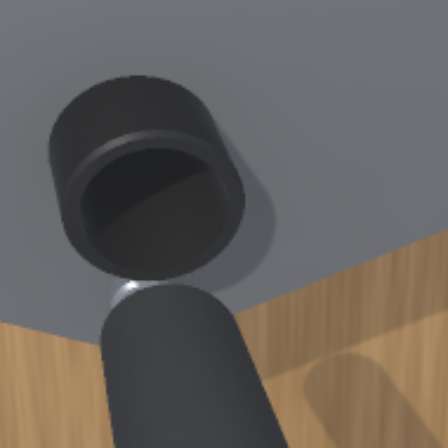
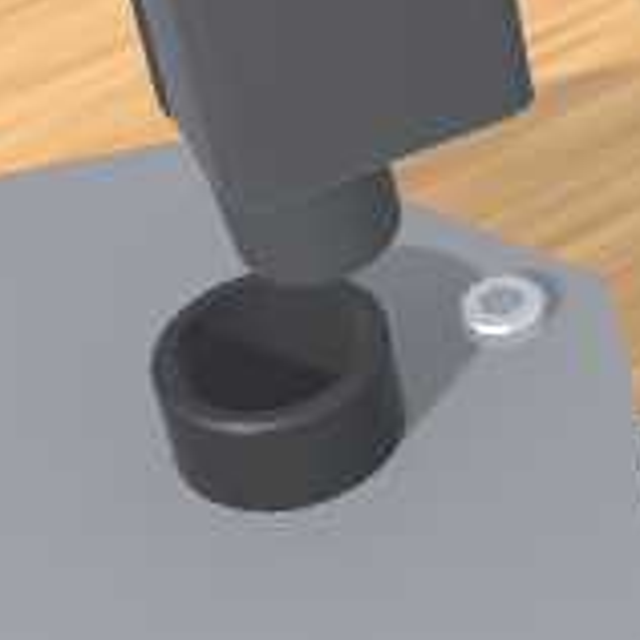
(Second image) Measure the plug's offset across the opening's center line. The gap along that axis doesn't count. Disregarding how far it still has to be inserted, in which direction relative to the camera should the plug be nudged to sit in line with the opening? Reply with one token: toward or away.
toward
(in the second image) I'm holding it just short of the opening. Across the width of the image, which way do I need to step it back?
To the left.
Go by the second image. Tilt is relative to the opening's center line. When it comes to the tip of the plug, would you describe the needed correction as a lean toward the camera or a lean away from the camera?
Toward
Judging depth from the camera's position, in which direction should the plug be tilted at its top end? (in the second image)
Away from the camera's position
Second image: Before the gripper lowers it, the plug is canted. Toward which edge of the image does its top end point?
Left
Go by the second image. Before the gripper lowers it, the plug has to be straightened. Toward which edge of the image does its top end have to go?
Right
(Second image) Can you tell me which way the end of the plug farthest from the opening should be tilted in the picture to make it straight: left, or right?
Right
